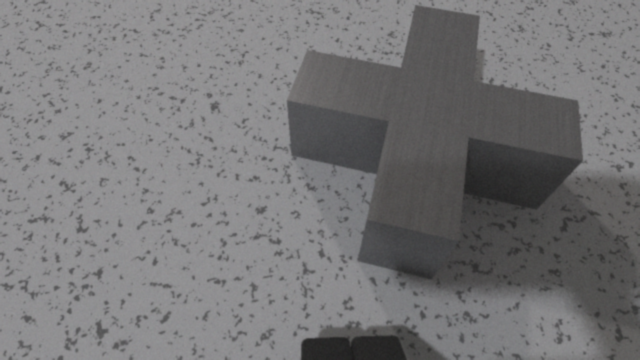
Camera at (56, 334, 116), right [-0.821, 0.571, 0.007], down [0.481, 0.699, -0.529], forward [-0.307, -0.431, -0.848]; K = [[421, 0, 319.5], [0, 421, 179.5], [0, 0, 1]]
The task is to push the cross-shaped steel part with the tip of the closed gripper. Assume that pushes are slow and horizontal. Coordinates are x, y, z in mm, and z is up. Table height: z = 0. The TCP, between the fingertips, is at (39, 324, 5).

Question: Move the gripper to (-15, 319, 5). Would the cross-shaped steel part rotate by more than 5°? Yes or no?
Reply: Yes

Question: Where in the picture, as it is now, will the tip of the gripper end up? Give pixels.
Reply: (488, 226)
